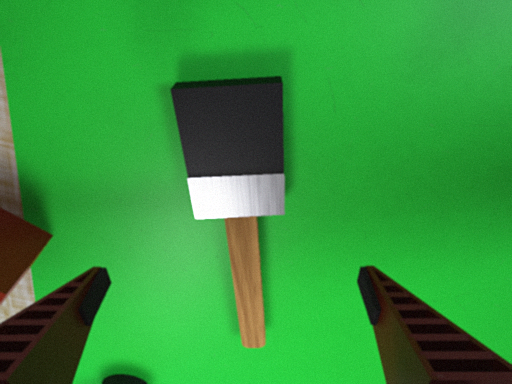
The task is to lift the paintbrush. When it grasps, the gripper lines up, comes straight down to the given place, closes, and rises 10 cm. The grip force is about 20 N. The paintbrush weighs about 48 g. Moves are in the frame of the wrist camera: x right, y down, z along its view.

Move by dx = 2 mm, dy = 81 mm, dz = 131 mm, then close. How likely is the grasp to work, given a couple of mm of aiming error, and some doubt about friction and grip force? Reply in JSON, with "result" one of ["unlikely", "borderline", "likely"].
{"result": "borderline"}

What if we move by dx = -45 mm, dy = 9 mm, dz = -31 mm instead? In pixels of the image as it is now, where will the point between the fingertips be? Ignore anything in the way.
(72, 332)

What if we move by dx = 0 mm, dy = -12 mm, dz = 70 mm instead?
(241, 225)

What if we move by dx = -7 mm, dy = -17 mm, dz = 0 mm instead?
(214, 230)
